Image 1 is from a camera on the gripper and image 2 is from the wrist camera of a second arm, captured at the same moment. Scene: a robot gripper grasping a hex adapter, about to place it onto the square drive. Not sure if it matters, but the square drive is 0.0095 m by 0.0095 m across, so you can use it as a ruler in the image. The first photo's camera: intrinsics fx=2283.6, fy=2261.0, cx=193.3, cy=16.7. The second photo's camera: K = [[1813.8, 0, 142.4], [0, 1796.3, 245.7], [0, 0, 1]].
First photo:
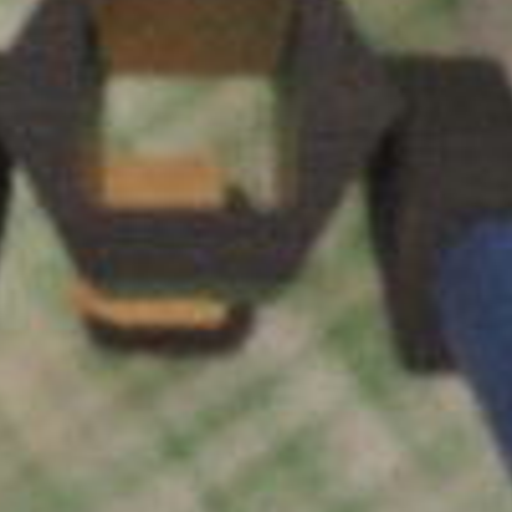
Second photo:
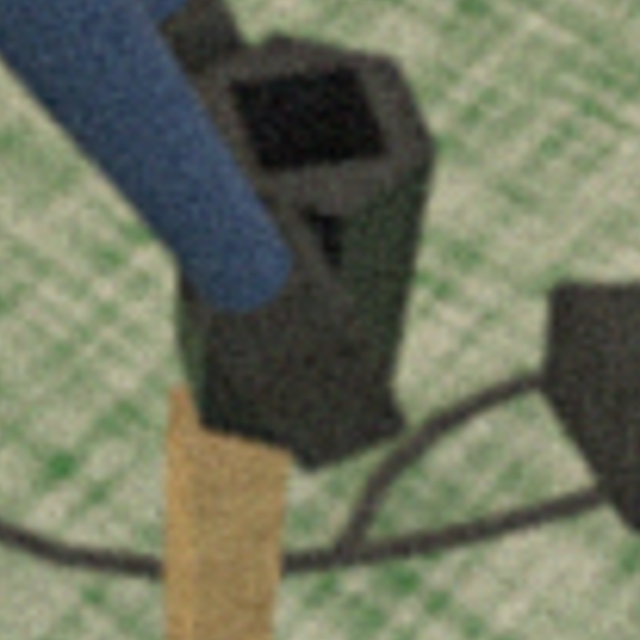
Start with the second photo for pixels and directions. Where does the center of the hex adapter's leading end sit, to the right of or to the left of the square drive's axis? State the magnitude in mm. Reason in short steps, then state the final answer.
Lower end at (281, 370), square drive at (228, 418)
Gap along the axis ≈ 9.6 mm
Pushed straight on, it lands at (275, 435)
Its miss has a component of 48.3 px to the right
Scale that way ≈ 11.15 px/mm
Offset = 48.3 / 11.15 = 4.3 mm
=> right, 4.3 mm
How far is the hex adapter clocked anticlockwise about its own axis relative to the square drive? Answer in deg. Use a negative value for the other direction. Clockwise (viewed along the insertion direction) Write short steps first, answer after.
Across its lower end, its midline runs from (185, 386) to (375, 354)
Matched to the square drive, that would run from (186, 388) to (375, 352)
So it's rolled about 1° clockwise
=> -1
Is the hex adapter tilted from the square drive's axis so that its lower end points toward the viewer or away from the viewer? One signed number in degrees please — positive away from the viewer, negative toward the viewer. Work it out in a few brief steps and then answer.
If it were straight, the hex adapter would be seen about 38° from end-on
It's seen about 37° from end-on
Its top leans 38 - 37 = 1° toward the viewer, so its lower end points away from the viewer
=> 1
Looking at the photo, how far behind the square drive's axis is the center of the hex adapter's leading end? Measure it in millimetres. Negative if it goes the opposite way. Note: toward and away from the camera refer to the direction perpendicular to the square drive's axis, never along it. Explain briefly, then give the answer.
Lower end at (281, 370), square drive at (228, 418)
Gap along the axis ≈ 9.6 mm
Pushed straight on, it lands at (275, 435)
Its miss has a component of 12.9 px toward the viewer
Scale that way ≈ 8.96 px/mm
Offset = 12.9 / 8.96 = 1.4 mm
=> -1.4
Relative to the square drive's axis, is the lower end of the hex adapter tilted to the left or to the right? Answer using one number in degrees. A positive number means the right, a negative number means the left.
-1
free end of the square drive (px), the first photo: (147, 231)
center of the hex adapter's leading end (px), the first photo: (189, 160)
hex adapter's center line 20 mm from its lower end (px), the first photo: (189, 123)
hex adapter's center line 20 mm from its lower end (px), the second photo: (297, 216)
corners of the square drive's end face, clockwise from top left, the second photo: (164, 387), (264, 368), (293, 450), (190, 470)
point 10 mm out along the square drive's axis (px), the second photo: (232, 350)
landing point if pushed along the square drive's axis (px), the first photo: (191, 173)
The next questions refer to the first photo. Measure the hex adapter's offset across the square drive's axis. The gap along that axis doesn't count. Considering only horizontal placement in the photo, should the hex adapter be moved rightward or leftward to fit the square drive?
It should be moved leftward.
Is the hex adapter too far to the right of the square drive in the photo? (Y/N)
Y
